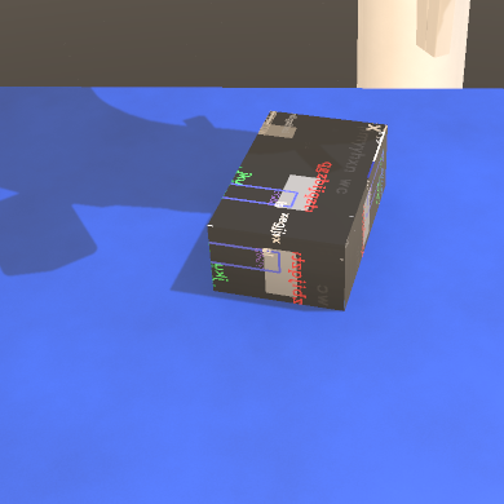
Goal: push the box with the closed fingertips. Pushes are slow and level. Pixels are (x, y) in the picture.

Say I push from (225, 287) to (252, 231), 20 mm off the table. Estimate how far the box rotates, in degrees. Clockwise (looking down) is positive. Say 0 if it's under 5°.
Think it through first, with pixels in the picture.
In the picture, it goes mostly up.
The center of mass is at (304, 203).
The push's line passes left of the center of mass.
Pushing up, left of the center of mass, turns it clockwise.
Answer: 14
